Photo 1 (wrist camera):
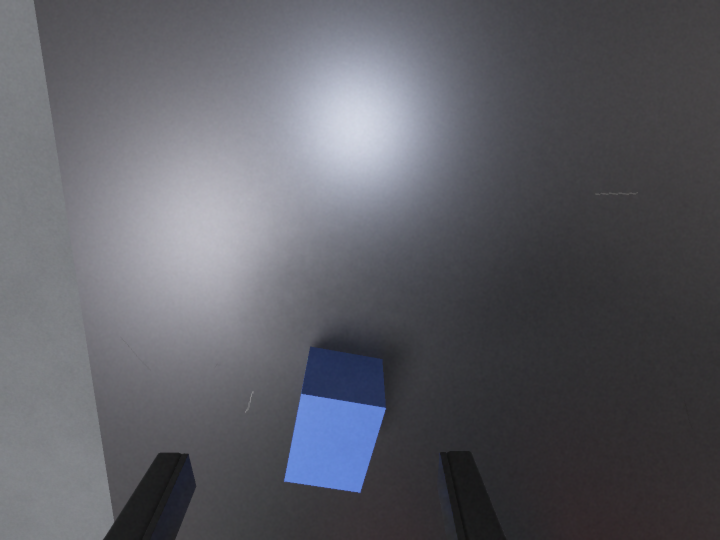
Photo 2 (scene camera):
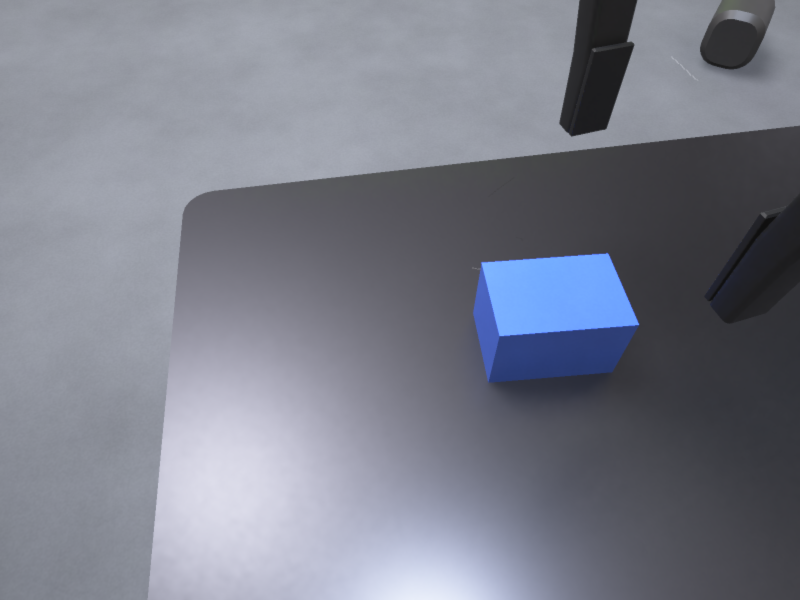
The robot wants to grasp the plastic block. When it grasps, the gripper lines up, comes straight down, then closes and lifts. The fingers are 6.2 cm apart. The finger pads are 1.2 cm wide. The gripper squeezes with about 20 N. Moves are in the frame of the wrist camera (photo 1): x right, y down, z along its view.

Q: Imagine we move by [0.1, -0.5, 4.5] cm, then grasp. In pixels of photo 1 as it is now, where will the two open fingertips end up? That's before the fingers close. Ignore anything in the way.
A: [244, 397] and [417, 396]

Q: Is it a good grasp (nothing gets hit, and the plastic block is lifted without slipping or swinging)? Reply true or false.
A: true
